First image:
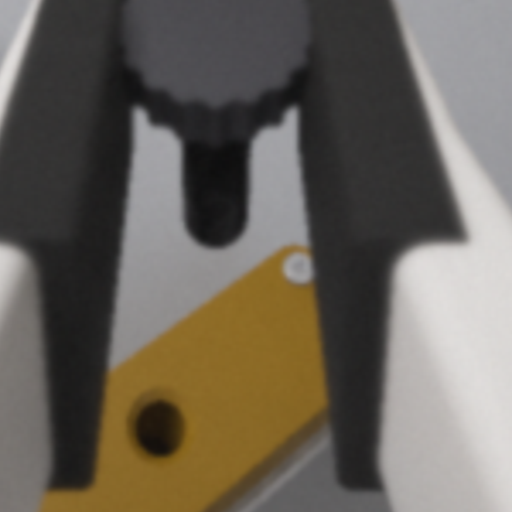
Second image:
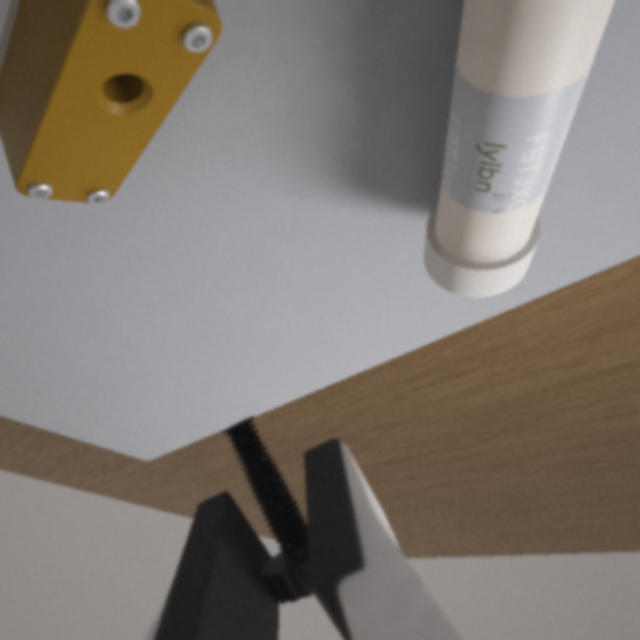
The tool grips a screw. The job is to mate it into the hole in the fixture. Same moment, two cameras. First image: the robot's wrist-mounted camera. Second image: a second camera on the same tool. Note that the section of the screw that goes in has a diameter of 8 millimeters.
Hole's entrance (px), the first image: (161, 425)
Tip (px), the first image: (215, 219)
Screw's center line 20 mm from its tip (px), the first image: (215, 119)
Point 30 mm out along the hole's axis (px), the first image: (183, 360)
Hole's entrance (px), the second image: (125, 95)
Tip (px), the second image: (237, 423)
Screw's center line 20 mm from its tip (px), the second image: (280, 509)
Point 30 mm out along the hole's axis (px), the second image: (165, 224)
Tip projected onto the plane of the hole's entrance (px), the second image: (132, 91)
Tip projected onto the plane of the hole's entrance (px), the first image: (150, 425)
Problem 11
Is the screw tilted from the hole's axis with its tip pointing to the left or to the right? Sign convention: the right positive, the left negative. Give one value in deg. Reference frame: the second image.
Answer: -9
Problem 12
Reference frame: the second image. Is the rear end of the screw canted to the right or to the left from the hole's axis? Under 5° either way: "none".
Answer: Right
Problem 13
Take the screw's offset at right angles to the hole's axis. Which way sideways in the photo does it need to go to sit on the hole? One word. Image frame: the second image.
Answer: left
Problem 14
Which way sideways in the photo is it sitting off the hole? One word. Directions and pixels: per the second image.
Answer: right
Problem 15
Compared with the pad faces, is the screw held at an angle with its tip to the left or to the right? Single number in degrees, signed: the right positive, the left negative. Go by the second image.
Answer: 0
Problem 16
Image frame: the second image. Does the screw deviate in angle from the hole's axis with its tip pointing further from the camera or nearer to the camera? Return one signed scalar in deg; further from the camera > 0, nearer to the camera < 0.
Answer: -1
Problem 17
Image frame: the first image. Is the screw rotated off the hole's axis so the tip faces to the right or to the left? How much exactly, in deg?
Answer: 9° right
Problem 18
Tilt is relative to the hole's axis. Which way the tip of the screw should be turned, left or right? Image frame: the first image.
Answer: It should be turned to the left.
